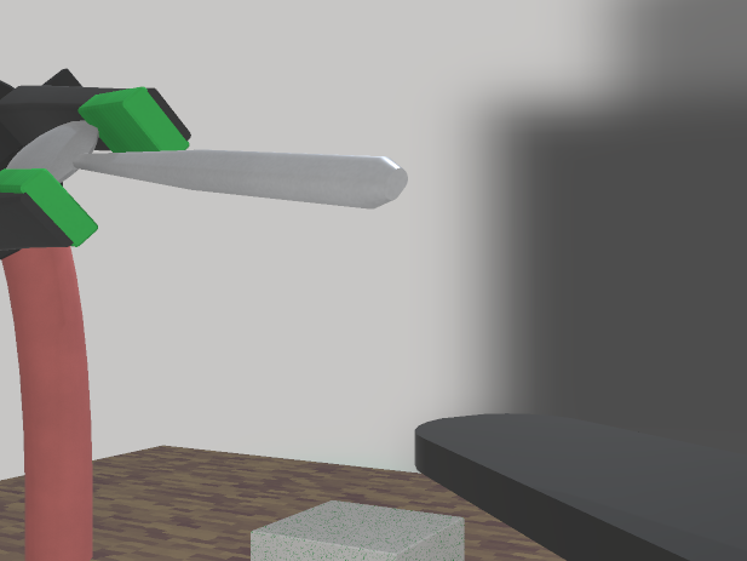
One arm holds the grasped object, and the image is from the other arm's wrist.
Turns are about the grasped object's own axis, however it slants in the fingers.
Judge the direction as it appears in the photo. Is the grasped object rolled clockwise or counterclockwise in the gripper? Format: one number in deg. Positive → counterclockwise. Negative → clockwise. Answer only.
6
